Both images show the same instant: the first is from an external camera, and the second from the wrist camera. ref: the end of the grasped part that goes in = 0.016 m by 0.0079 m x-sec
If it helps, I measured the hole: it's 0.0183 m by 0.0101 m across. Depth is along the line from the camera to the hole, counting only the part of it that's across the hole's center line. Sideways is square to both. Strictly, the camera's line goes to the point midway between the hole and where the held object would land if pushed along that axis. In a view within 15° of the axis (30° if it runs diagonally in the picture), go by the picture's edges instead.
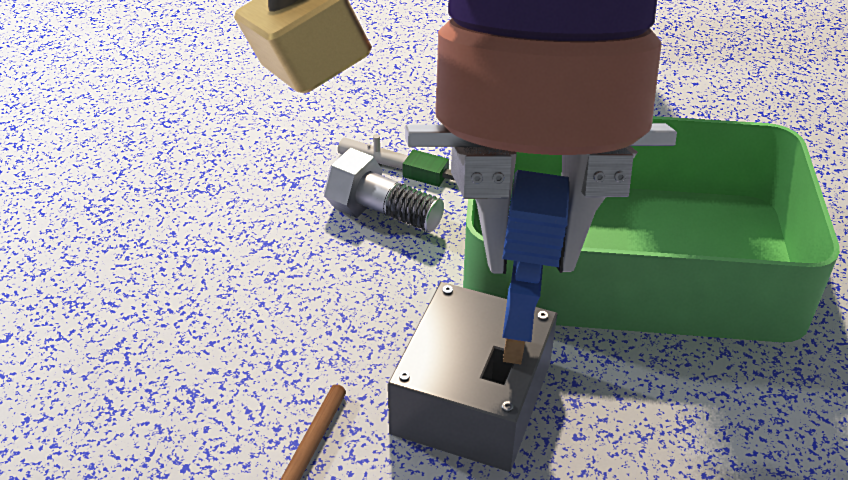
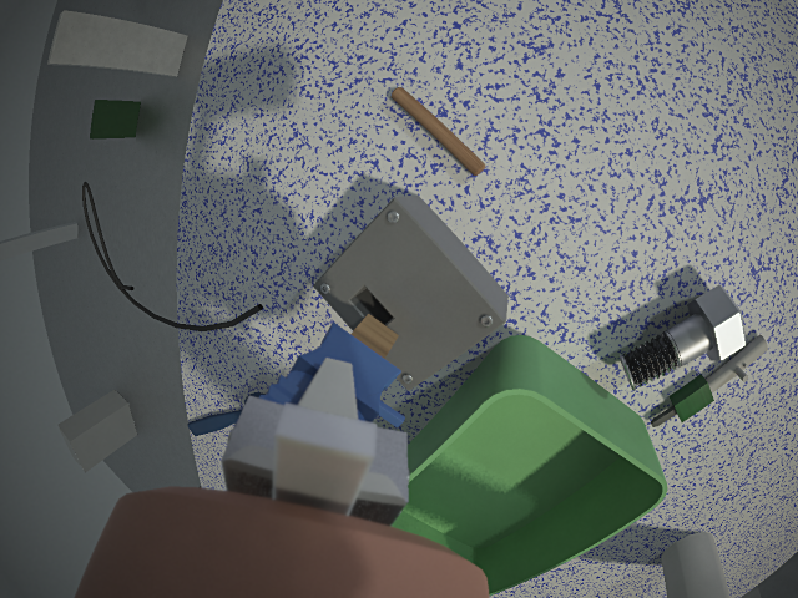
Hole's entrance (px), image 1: (499, 365)
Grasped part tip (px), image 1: (513, 350)
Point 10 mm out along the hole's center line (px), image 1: (500, 349)
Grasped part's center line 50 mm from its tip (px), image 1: (528, 263)
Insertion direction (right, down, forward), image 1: [-0.01, 0.74, 0.67]
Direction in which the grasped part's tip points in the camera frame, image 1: [-0.07, 0.77, 0.63]
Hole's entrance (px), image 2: (370, 309)
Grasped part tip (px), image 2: (379, 330)
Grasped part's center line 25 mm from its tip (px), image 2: (357, 360)
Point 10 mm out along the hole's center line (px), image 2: (361, 317)
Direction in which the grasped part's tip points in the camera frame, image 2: [0.29, -0.38, 0.88]
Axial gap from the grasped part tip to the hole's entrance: 1 mm
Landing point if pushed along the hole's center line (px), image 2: (380, 329)
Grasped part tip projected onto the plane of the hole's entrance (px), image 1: (513, 351)
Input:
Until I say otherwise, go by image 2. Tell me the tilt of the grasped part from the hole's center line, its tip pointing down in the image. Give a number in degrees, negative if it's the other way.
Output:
-4
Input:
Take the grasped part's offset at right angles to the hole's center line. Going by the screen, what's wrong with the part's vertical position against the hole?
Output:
It's low
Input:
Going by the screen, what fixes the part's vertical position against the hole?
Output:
Bring it higher
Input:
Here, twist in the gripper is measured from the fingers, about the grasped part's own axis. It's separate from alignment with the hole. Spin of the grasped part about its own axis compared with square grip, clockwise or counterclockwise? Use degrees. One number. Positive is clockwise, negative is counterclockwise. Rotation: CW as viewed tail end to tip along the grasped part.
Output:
15
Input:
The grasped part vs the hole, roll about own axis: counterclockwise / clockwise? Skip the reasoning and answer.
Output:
Counterclockwise
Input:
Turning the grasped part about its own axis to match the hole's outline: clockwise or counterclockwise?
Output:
Clockwise
